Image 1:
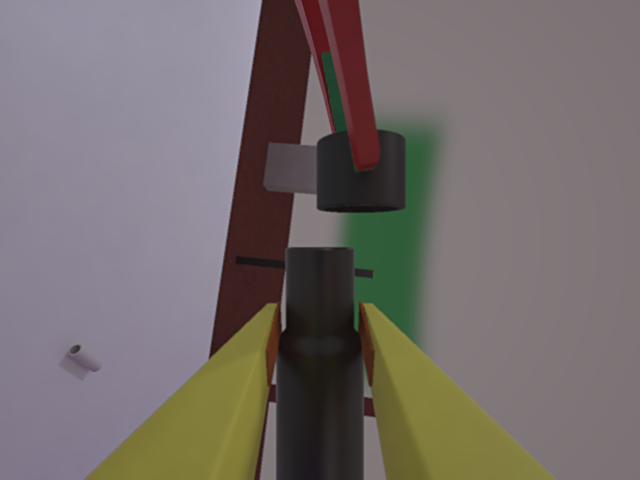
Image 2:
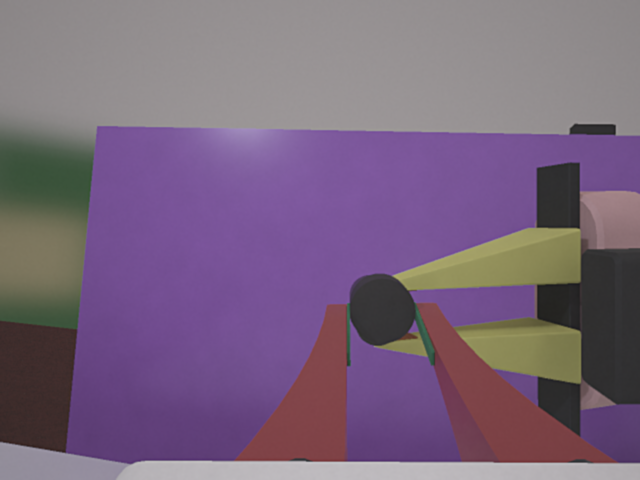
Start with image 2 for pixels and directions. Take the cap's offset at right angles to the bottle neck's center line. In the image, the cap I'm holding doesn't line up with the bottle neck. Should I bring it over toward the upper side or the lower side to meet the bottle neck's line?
lower
